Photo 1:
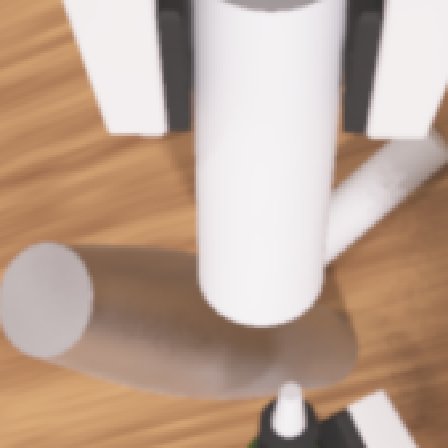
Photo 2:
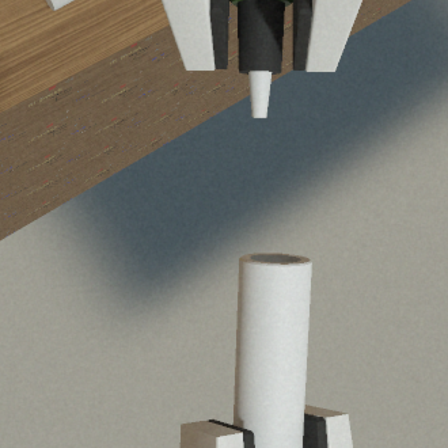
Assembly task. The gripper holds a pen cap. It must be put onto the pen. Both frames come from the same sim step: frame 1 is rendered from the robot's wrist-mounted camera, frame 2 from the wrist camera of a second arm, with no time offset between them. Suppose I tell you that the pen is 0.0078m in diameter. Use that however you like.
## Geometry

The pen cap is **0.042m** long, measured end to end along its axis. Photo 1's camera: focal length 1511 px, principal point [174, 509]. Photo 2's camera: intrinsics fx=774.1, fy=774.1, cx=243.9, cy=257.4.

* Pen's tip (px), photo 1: [290, 392]
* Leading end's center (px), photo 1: [261, 274]
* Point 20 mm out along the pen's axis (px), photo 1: [298, 299]
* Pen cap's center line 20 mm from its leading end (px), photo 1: [265, 142]
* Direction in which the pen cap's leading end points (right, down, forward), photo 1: [0.03, 0.45, 0.89]
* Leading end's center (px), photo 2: [275, 258]
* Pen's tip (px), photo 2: [259, 117]
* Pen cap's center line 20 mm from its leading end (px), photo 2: [270, 370]
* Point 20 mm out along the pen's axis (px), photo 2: [257, 237]
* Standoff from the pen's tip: 23.7 mm
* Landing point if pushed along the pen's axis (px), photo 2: [278, 118]
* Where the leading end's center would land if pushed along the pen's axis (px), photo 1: [256, 387]

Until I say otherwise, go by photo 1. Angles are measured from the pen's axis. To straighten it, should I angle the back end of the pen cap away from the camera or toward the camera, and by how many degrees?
Toward the camera, 2.9 degrees
